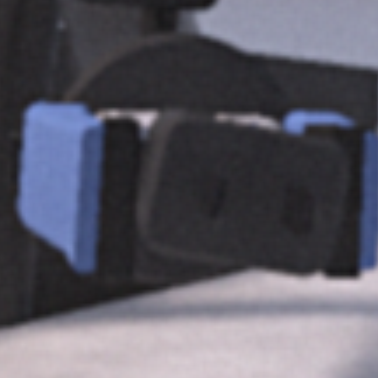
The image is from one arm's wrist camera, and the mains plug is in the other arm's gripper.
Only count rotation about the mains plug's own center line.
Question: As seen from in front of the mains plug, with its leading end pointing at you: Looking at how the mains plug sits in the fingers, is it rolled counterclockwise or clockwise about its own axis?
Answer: Clockwise
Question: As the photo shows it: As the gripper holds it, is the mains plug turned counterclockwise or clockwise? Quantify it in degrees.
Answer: 10° clockwise
